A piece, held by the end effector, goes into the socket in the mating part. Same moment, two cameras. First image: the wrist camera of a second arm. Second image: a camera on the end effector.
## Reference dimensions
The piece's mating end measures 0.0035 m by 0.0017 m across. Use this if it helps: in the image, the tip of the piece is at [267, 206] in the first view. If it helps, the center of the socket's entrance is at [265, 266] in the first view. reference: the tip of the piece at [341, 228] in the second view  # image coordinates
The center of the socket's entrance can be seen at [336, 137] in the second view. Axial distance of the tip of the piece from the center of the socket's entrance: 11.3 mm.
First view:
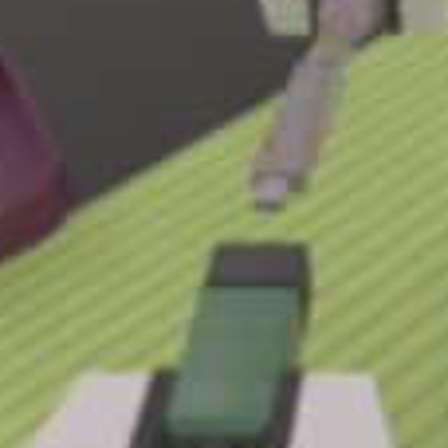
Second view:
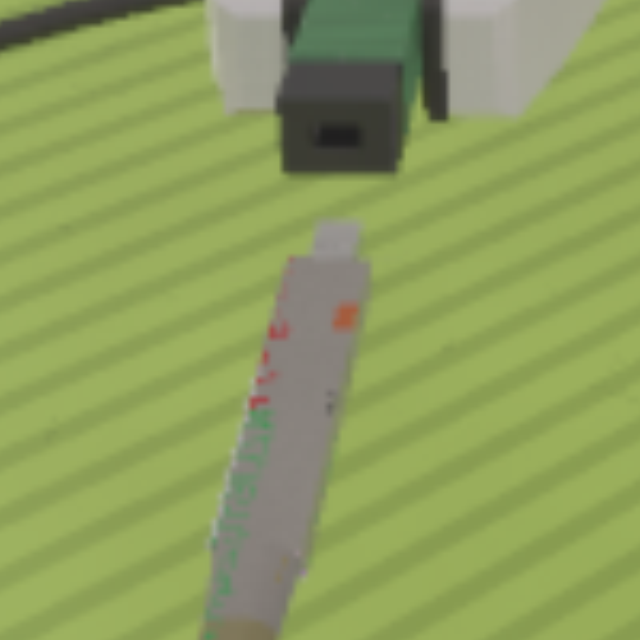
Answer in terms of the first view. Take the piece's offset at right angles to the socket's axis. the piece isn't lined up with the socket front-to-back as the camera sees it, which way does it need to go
forward, toward the camera

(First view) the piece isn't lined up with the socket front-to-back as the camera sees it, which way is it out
back, away from the camera

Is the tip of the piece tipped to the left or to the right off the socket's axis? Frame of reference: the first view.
Left

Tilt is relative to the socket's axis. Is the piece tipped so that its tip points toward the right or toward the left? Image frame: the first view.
Its tip points toward the left.

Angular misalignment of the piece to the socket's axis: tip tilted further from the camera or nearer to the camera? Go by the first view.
Nearer

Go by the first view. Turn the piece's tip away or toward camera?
away

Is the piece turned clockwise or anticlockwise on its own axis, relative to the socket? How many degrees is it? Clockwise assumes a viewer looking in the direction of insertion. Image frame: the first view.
Hard to tell from this view: somewhere between 22 deg clockwise and 18 deg anticlockwise. A closer look or another angle would help.

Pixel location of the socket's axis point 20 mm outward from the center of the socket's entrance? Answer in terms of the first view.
[294, 145]

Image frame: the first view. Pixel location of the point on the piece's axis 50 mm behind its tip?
[343, 23]

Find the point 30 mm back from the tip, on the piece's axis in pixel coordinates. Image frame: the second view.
[267, 520]

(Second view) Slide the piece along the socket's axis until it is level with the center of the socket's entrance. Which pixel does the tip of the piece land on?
[360, 155]

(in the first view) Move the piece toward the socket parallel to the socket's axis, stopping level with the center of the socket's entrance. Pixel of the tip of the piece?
[249, 278]

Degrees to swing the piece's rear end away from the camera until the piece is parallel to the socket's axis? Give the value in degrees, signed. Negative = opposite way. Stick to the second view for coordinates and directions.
-11

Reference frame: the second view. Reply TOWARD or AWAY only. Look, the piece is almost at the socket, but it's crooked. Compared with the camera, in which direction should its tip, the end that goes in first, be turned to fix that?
AWAY

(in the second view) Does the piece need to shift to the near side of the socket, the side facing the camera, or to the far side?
near

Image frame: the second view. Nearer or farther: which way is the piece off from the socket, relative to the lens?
Farther
